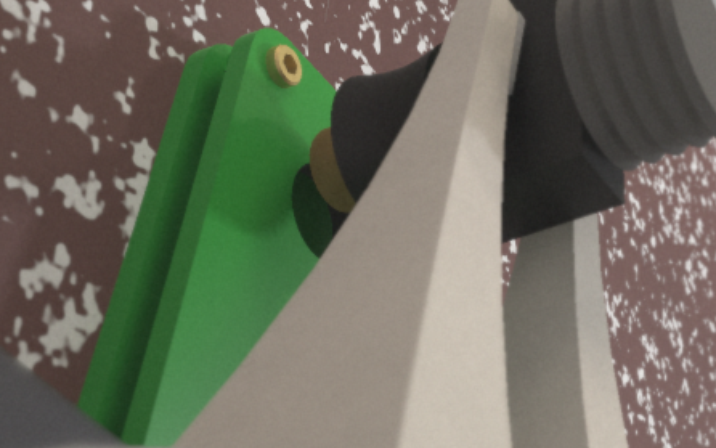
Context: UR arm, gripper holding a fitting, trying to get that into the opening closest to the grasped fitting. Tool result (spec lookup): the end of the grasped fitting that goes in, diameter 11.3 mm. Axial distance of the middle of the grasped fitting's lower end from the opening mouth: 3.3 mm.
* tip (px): [336, 171]
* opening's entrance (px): [323, 212]
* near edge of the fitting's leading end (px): [313, 178]
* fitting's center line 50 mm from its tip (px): [695, 44]
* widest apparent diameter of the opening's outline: 100 px
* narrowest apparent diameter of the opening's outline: 55 px
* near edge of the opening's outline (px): [296, 221]
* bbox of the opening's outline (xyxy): [293, 164, 352, 261]
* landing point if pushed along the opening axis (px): [314, 178]
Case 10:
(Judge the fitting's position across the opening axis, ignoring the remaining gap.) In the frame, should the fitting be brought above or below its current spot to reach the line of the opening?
Below
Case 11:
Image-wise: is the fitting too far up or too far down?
Too far up
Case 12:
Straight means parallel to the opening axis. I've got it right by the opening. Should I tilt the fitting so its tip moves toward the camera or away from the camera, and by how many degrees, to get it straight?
Tip toward the camera, 2°
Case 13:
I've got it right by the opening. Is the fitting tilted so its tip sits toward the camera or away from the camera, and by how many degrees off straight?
Tip away from the camera, 2°
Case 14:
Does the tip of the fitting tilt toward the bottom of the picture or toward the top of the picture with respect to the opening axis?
down
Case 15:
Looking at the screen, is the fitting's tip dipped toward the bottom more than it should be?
Yes
